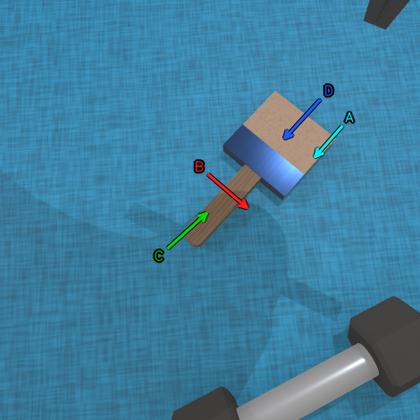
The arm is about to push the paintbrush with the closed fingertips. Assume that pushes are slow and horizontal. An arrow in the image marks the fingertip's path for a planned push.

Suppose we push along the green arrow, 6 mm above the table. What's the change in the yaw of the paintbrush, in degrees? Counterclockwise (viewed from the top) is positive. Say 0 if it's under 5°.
0
